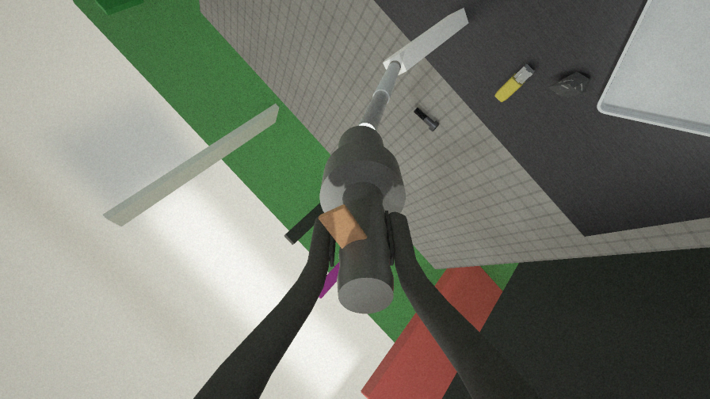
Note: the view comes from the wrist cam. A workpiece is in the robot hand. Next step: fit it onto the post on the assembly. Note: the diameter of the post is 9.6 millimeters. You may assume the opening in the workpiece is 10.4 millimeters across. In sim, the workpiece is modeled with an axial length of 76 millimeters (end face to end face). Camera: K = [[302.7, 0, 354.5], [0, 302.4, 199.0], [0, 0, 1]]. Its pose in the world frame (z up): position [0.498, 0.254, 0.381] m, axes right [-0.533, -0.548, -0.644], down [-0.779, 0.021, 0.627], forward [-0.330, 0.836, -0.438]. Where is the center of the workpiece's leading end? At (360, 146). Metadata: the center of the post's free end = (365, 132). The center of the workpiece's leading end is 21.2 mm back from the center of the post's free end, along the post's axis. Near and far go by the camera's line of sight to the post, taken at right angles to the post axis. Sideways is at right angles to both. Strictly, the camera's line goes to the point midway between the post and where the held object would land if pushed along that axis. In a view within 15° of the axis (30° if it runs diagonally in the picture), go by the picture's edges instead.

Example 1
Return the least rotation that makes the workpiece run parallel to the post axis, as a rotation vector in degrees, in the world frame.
[-9, 5, 3]

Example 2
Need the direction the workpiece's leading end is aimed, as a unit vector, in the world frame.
[0.16, 0.68, -0.71]

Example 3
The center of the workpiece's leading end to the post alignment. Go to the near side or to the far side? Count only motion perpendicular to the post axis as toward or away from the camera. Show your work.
Leading end at (360, 146), post at (365, 132)
Gap along the axis ≈ 21.2 mm
Pushed straight on, it lands at (368, 128)
Its miss has a component of 5.1 px to the near side
Scale that way ≈ 1.99 px/mm
Offset = 5.1 / 1.99 = 2.6 mm
Answer: Far side

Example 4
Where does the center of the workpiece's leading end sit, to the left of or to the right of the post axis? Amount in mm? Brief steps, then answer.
Leading end at (360, 146), post at (365, 132)
Gap along the axis ≈ 21.2 mm
Pushed straight on, it lands at (368, 128)
Its miss has a component of 1.2 px right
Scale that way ≈ 2.11 px/mm
Offset = 1.2 / 2.11 = 0.6 mm
Answer: 0.6 mm right

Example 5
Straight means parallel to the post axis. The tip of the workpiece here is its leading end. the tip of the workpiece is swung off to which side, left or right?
left

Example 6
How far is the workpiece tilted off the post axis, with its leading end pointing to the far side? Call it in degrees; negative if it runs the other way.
4
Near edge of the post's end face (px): (369, 123)
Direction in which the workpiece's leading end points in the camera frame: [0.00, -0.56, 0.83]
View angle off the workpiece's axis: 24 degrees
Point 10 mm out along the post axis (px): (362, 141)
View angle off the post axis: 23 degrees
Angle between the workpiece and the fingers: 0 degrees
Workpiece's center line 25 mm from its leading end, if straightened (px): (348, 176)
